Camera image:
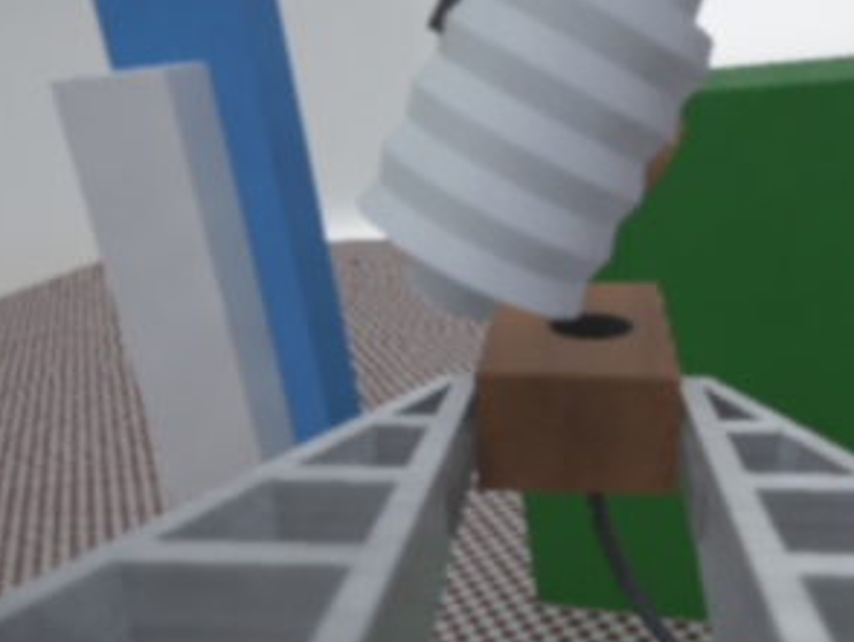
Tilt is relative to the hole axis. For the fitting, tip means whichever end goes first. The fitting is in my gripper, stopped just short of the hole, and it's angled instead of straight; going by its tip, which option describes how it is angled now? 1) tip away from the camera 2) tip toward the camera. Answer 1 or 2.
2
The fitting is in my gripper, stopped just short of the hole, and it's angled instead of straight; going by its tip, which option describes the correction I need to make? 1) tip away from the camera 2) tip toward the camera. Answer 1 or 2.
1
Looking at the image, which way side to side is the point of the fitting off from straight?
Left
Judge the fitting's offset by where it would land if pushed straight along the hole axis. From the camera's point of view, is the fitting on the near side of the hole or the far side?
The near side.
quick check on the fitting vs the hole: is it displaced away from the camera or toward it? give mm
toward the camera, 29.3 mm
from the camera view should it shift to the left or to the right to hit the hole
to the right
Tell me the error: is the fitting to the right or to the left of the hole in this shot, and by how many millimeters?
To the left, 17.1 millimeters
